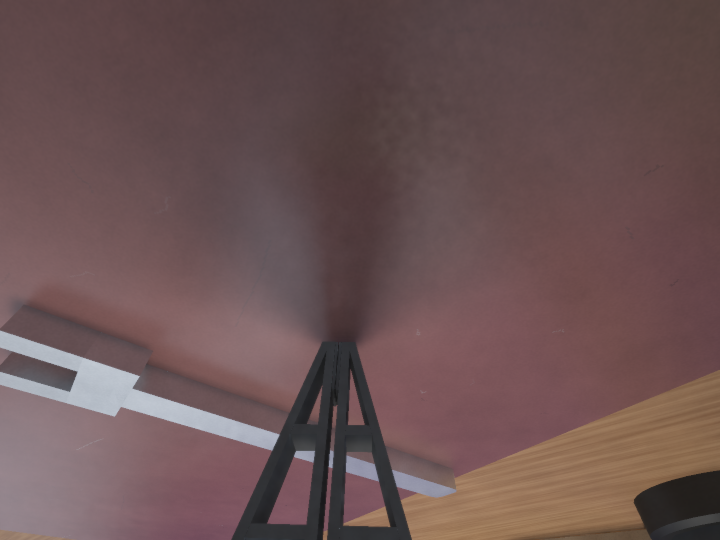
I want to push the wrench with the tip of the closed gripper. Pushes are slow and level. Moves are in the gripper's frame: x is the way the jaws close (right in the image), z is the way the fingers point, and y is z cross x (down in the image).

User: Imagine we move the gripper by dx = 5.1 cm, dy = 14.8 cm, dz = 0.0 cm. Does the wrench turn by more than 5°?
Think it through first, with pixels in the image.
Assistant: The push goes from (339, 351) to (435, 493).
In the image, it goes mostly down.
The center of mass is at (263, 426).
The push's line passes right of the center of mass.
Pushing down, right of the center of mass, turns it clockwise.
Answer: Yes

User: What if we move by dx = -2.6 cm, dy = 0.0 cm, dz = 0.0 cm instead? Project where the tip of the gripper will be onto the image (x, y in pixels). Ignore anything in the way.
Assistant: (262, 350)
